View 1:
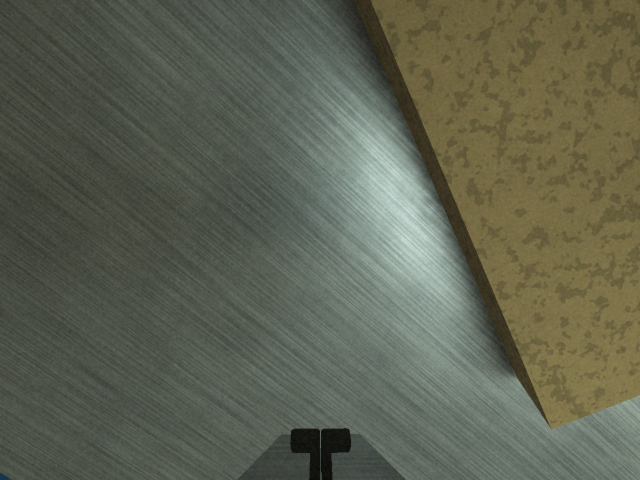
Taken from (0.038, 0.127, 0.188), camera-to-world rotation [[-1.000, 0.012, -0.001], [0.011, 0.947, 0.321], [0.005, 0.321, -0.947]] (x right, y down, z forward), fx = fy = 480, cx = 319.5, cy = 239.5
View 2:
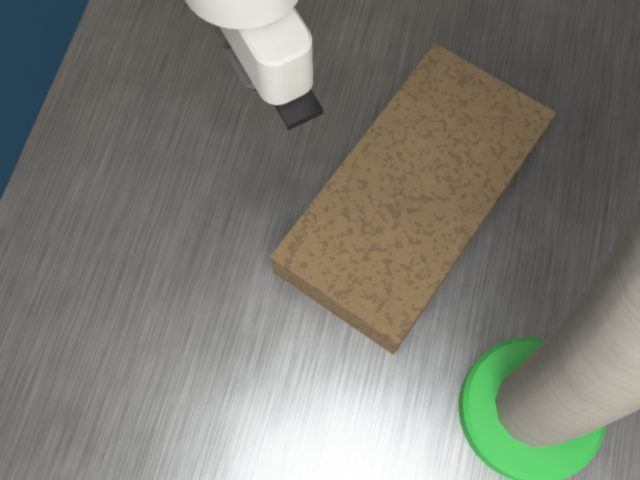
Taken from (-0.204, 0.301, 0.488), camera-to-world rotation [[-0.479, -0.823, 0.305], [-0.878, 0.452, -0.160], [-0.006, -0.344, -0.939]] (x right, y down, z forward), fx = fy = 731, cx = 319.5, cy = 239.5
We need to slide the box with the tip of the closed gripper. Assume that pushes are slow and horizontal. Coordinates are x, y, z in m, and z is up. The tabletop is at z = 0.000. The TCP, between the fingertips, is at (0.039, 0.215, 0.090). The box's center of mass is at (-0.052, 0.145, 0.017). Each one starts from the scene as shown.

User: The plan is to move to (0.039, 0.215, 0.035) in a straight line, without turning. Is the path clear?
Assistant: Yes.

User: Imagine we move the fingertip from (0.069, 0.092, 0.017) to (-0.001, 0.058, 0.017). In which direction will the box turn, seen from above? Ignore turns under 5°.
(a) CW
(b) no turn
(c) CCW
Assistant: a

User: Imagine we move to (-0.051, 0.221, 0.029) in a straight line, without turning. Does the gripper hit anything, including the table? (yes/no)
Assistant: yes

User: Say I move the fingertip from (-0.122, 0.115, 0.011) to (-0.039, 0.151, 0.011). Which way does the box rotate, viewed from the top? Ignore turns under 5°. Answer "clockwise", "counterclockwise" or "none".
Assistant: none

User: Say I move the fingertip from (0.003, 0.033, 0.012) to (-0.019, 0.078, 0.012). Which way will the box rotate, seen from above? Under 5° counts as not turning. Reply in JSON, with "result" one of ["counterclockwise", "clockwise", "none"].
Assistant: {"result": "none"}

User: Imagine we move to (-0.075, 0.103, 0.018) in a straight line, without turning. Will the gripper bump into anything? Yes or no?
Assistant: Yes

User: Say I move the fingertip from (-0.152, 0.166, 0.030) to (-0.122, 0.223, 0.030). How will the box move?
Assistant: It slides, and turns clockwise by about 15° (seen from above).

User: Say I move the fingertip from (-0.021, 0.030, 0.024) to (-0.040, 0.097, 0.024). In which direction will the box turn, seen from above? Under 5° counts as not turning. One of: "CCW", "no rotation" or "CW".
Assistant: no rotation

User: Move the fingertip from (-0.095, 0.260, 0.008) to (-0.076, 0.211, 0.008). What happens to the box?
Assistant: It slides along with almost no turn.
